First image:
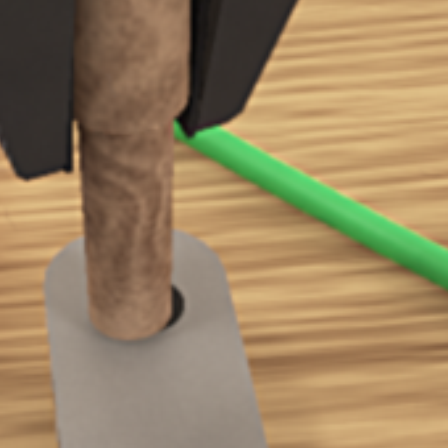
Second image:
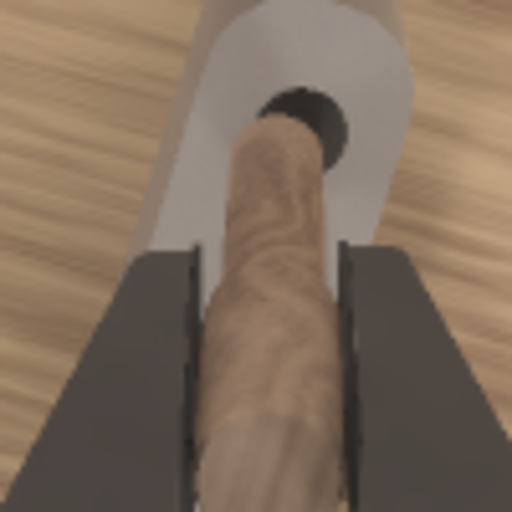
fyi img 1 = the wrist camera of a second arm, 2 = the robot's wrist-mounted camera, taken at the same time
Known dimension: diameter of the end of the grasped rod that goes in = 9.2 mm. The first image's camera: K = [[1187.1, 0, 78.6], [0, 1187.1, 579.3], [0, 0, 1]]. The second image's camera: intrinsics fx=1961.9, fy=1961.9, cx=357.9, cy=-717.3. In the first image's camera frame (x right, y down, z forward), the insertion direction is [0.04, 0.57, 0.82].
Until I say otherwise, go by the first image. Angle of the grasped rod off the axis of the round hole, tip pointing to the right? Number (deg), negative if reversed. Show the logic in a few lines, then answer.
Tip at (129, 310)
30 mm back along its center line: (123, 63)
If it were straight, that would be at (127, 61)
The difference has a component of 4.0 px to the left
At about 11.03 px/mm, that's 4.0 / 11.03 = 0.4 mm
Its rear end leans asin(0.4 / 30) = 1° that way, so its tip points to the right
Answer: 1
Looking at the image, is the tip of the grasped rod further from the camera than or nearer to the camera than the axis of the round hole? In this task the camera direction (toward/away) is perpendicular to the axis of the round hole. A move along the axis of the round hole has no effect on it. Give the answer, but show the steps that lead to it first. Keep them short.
The first image: tip at (129, 310), round hole at (143, 304)
The second image: tip at (276, 160), round hole at (300, 133)
Let g be the gap along the axis, d the offset away from the first image's camera, and s the offset to the right in the first image
s ≈ -1.5 mm
In the first image it looks -0.6 mm out along the axis: 0.74 g + 0.67 d = -0.6
In the second image it looks 2.3 mm out along the axis: 0.46 g - 0.8 d + 0.38 s = 2.3
Solving: g = 1.6 mm, d = -2.7 mm
Answer: nearer
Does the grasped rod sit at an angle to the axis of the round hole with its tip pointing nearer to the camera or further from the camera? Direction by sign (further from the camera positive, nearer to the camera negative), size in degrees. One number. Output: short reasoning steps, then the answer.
Tip at (129, 310)
30 mm back along its center line: (123, 63)
If it were straight, that would be at (127, 61)
The difference has a component of 2.6 px nearer to the camera
At about 6.34 px/mm, that's 2.6 / 6.34 = 0.4 mm
Its rear end leans asin(0.4 / 30) = 1° that way, so its tip points further from the camera
Answer: 1
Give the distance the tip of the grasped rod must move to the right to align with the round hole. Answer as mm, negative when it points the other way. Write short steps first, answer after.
Tip at (129, 310), round hole at (143, 304)
Gap along the axis ≈ 1.6 mm
Pushed straight in, it lands at (130, 320)
Its miss has a component of 13.3 px to the left
Scale that way ≈ 8.83 px/mm
Offset = 13.3 / 8.83 = 1.5 mm
Answer: 1.5
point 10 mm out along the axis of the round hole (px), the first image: (143, 233)
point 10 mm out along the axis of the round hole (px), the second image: (302, 187)
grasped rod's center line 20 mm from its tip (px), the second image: (273, 278)
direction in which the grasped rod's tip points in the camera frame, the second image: [-0.03, -0.08, 1.00]
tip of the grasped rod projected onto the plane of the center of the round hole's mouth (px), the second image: (276, 152)
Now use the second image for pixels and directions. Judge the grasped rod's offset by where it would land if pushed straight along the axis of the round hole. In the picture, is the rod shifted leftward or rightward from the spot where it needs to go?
It's shifted leftward.
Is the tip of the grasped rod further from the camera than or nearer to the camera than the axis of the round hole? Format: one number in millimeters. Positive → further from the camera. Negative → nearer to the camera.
1.8
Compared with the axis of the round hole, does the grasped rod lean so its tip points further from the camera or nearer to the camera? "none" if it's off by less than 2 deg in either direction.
none
